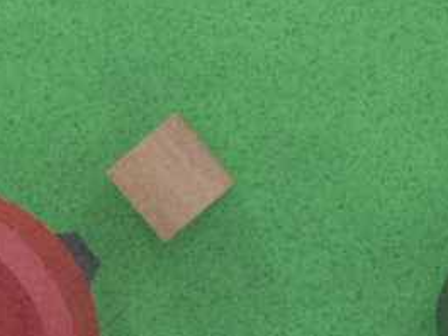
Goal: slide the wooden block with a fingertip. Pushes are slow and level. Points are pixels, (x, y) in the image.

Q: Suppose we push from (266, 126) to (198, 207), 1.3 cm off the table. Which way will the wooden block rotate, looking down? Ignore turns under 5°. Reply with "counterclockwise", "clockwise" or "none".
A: clockwise
